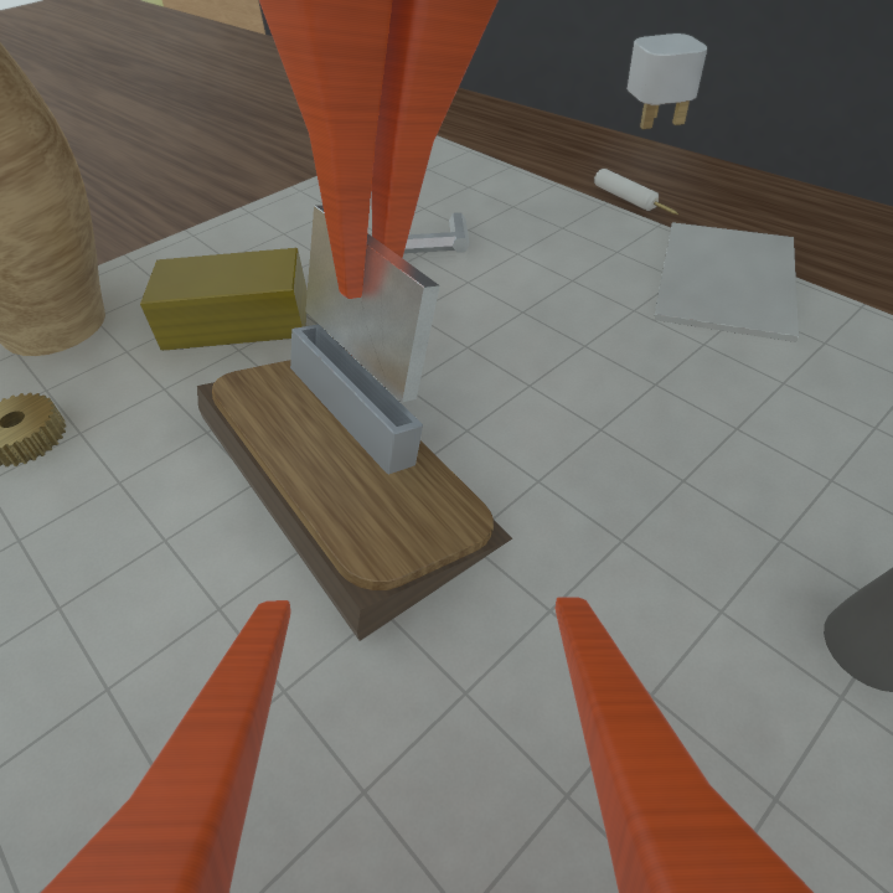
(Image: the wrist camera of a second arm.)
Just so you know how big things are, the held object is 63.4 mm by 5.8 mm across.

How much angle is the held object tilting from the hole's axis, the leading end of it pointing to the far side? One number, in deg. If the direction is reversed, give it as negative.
-0.8
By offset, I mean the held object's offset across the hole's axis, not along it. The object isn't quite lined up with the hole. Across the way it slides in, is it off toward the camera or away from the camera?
away
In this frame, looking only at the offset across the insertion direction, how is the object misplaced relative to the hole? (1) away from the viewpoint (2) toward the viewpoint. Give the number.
1
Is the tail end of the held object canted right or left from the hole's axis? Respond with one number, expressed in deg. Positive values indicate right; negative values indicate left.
1.2
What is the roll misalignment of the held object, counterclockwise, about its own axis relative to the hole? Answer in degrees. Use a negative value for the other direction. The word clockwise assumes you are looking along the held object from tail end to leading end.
0.4
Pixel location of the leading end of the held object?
(357, 352)
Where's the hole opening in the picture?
(352, 373)
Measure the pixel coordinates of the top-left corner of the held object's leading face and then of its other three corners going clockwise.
(305, 311), (319, 310), (416, 399), (401, 403)
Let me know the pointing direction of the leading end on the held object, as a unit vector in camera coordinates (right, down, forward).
[-0.20, 0.79, 0.58]
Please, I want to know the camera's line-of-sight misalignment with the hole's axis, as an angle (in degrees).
57.8
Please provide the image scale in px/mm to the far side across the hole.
1.6
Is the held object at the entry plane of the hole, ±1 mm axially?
no
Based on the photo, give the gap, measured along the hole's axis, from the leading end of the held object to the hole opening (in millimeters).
4.9
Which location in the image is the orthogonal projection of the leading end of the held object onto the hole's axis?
(354, 360)
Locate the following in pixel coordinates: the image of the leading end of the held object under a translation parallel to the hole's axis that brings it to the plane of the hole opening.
(355, 364)
